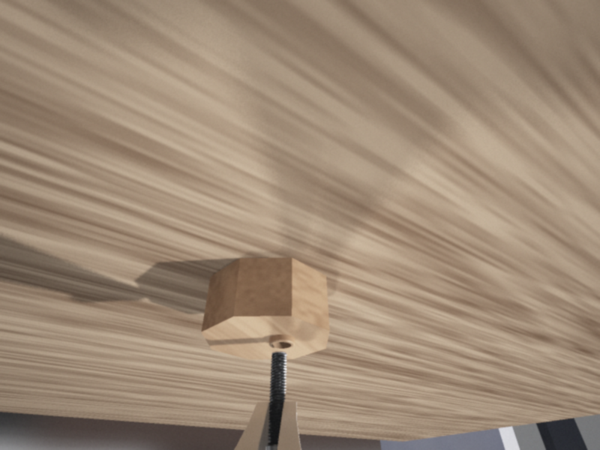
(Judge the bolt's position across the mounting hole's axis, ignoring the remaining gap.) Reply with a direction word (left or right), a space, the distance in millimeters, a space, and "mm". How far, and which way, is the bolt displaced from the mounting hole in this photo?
left 0.9 mm
